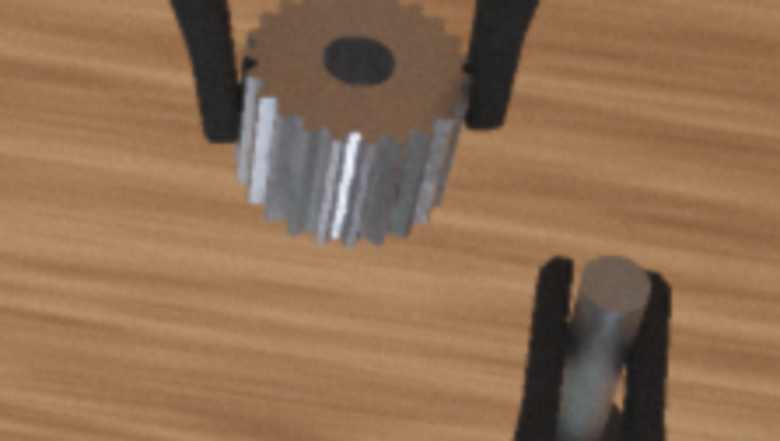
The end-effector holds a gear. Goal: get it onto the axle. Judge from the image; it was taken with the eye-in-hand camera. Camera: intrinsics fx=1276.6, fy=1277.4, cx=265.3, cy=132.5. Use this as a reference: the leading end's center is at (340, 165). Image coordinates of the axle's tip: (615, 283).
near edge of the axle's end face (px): (614, 312)
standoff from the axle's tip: 6.8 mm
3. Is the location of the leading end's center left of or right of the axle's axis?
left
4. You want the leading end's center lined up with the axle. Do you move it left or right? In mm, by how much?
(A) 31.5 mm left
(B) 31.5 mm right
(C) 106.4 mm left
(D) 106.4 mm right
B
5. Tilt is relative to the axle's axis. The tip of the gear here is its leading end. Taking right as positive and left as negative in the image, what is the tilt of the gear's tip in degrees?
-6°
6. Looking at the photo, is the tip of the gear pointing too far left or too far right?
It's pointing too far left.
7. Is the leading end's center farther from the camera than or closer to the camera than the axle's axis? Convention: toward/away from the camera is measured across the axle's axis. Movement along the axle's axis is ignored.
farther
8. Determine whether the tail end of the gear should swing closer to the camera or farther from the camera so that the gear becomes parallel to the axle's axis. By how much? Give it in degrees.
closer, 6°
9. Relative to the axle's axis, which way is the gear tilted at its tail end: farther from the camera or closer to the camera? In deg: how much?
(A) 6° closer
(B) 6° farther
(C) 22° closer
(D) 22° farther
B
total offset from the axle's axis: 32.0 mm
